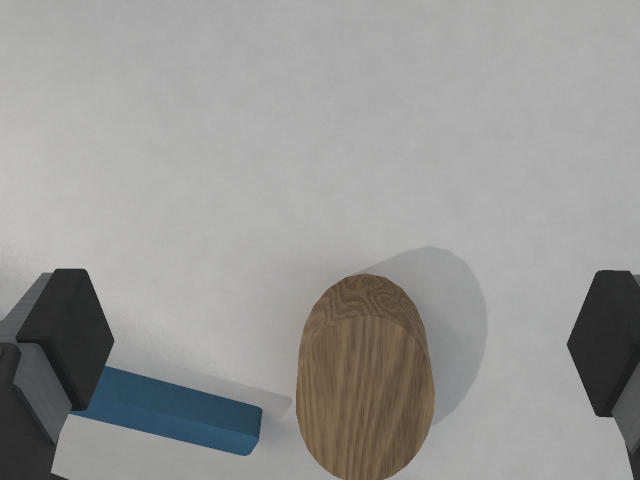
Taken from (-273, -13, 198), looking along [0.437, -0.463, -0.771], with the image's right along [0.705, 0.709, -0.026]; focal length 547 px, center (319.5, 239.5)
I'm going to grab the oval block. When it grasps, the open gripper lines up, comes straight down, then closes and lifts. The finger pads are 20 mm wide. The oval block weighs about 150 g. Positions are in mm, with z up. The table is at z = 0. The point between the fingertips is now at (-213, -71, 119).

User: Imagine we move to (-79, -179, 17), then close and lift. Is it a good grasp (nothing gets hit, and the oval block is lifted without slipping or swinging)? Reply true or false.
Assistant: true

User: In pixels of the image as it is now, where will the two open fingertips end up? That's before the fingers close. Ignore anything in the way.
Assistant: (274, 387) and (454, 388)

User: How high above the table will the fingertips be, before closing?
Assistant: 17 mm

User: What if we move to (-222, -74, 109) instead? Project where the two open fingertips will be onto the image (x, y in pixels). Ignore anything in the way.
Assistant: (72, 259) and (528, 261)

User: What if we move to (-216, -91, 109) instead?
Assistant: (59, 308) and (477, 311)
